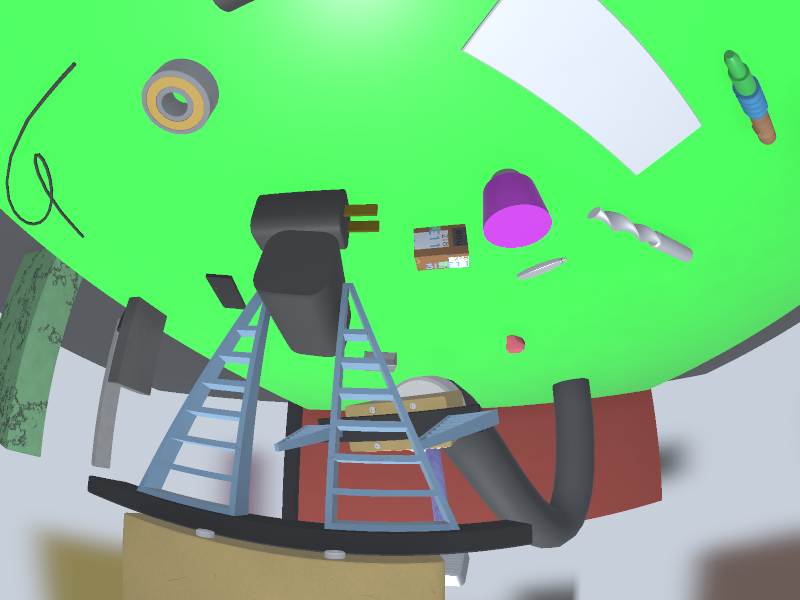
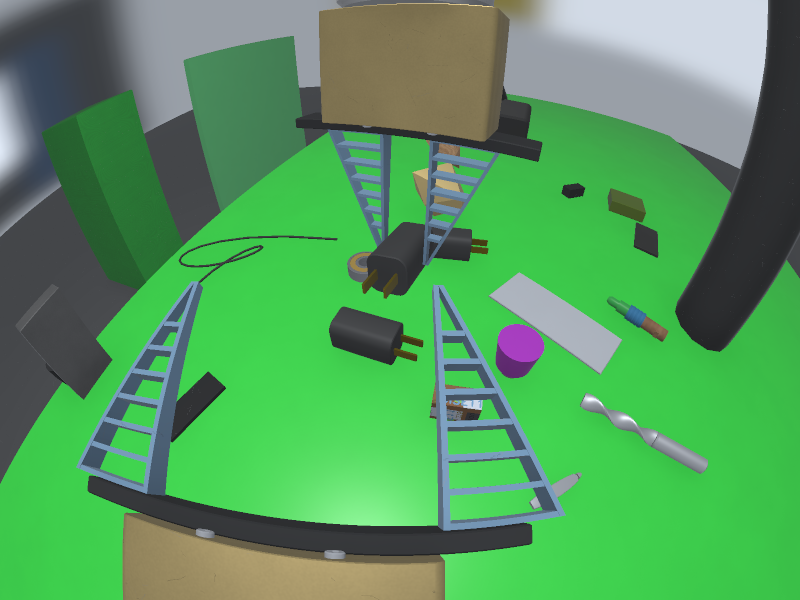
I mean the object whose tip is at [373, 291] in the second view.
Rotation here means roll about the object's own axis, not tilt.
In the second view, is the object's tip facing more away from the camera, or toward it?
Toward
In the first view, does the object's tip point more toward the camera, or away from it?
Away
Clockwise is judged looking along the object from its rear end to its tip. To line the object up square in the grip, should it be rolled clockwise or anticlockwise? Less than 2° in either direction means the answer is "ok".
Anticlockwise
